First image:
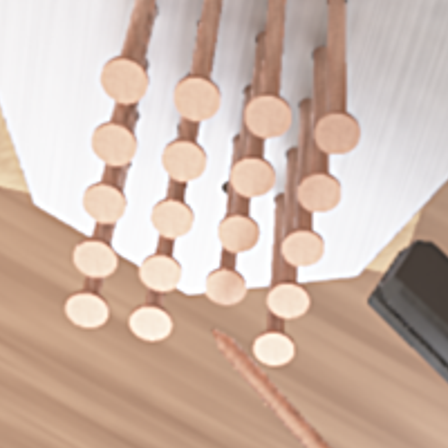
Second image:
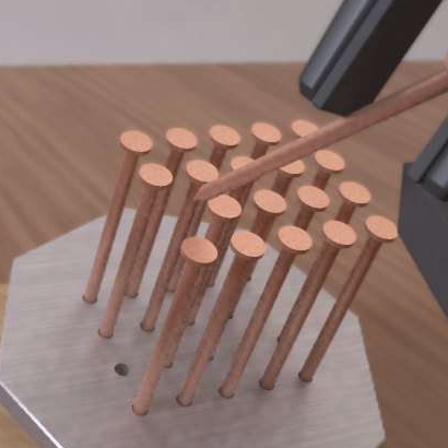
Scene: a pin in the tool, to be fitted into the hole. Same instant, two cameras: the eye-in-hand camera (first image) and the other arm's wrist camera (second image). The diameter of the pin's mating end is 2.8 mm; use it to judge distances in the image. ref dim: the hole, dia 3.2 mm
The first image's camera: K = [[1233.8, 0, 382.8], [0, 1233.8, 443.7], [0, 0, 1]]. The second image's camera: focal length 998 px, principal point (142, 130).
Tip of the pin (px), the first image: (212, 329)
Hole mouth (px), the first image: (229, 188)
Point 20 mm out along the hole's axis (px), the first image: (222, 251)
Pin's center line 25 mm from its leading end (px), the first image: (303, 431)
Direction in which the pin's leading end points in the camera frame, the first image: [-0.58, -0.62, 0.52]
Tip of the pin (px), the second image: (194, 198)
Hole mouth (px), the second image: (122, 369)
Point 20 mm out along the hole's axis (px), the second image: (145, 301)
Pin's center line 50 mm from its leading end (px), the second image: (383, 109)
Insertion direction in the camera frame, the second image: [-0.23, 0.78, 0.58]
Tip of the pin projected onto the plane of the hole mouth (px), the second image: (135, 365)
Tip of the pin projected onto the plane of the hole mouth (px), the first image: (230, 173)

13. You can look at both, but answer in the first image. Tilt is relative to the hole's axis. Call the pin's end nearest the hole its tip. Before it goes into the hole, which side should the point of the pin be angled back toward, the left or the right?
It should be angled back toward the right.

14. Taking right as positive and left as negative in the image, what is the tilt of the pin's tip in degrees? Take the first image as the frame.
-35°

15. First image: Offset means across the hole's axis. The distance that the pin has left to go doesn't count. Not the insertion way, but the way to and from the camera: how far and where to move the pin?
3.0 mm farther from the camera

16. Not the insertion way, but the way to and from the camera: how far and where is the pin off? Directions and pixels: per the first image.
3.0 mm too close to the camera

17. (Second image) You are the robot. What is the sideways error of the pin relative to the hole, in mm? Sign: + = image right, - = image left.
+2.1 mm
